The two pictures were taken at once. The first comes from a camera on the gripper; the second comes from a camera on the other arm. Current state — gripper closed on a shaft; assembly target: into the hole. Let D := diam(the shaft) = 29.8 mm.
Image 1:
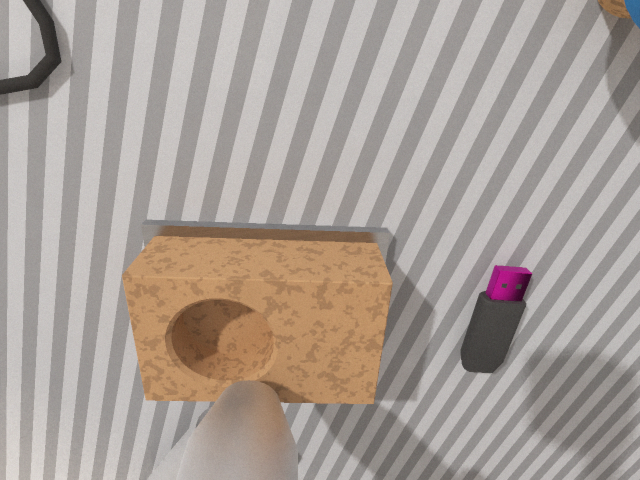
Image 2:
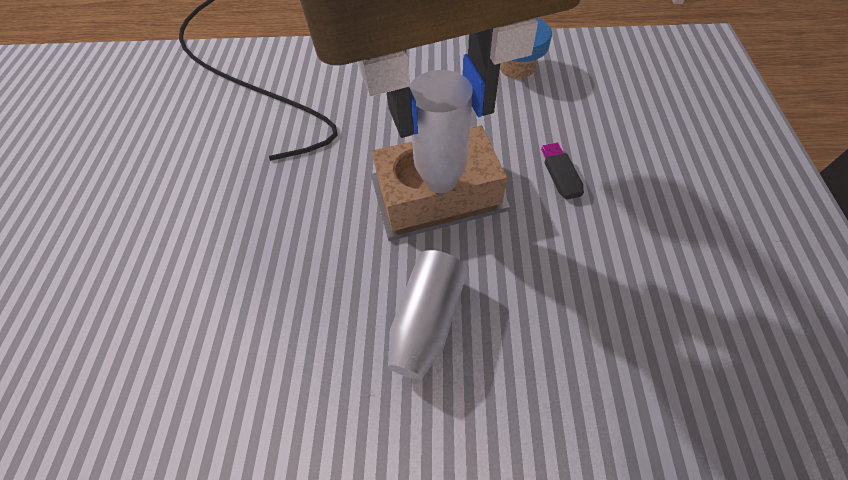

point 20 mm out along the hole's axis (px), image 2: [417, 144]
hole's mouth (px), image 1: [222, 345]

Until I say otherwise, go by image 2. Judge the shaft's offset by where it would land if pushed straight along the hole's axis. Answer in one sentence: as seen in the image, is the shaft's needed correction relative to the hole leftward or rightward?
Its needed correction is leftward.

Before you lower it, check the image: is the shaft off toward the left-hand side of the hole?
No

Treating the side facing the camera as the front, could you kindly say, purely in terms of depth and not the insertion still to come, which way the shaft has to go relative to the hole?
Toward the back

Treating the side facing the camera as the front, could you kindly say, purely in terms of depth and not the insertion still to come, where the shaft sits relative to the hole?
In front of it
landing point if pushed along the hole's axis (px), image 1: [251, 390]
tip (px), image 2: [441, 181]
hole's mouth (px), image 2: [419, 167]
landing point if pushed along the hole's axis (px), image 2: [441, 186]

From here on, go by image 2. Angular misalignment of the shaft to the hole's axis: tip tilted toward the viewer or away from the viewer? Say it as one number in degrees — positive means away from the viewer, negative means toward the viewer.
-1
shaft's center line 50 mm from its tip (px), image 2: [440, 114]
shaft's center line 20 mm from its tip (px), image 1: [241, 462]
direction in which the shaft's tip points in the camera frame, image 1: [-0.03, -0.42, 0.91]
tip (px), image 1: [249, 402]
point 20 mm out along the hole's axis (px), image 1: [207, 397]
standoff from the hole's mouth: 5.0 mm
